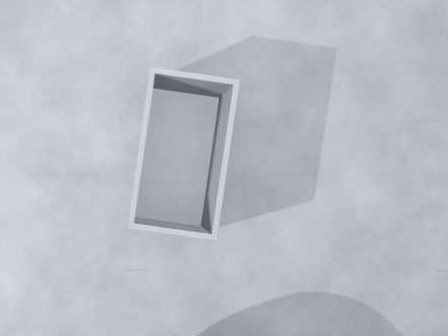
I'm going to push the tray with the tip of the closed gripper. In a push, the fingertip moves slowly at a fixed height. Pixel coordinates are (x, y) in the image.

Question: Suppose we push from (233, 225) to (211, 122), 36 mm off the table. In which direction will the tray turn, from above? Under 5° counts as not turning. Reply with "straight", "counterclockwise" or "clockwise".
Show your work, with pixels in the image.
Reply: In the image, it goes mostly up.
The center of mass is at (178, 156).
The push's line passes right of the center of mass.
Pushing up, right of the center of mass, turns it counterclockwise.
Answer: counterclockwise
